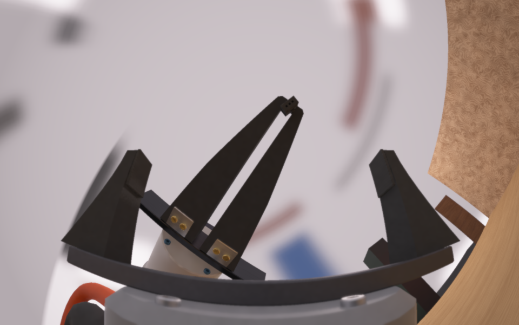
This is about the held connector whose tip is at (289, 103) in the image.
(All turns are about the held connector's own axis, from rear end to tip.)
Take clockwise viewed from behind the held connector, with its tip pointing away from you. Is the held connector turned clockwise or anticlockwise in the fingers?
anticlockwise
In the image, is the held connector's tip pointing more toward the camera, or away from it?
toward
